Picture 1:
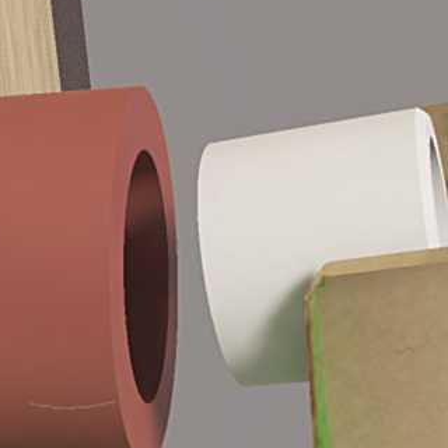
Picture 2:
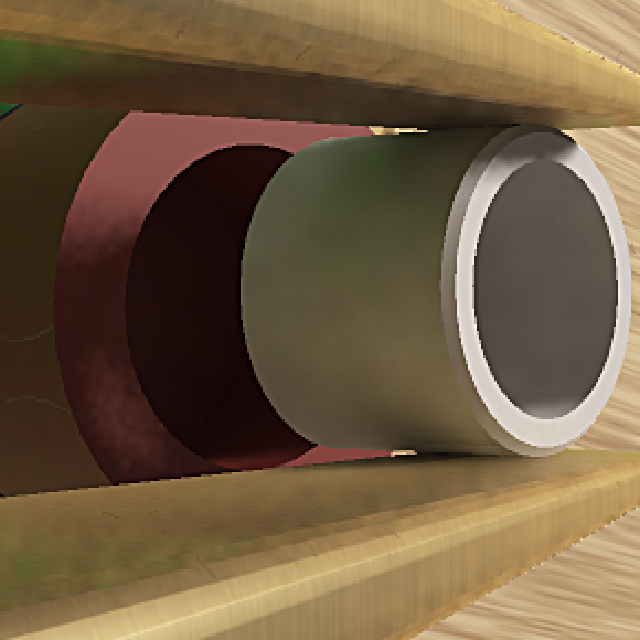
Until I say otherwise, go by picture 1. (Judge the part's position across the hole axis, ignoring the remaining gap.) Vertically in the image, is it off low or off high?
High
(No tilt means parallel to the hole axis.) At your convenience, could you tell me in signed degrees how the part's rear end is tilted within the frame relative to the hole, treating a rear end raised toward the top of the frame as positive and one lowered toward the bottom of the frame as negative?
+6°
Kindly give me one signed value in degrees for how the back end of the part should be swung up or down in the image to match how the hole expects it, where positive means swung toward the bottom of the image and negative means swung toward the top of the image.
+6°
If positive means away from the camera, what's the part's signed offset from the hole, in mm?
-1.5 mm
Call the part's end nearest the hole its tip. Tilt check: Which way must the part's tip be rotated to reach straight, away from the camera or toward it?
The tip must be rotated 5° toward the camera.
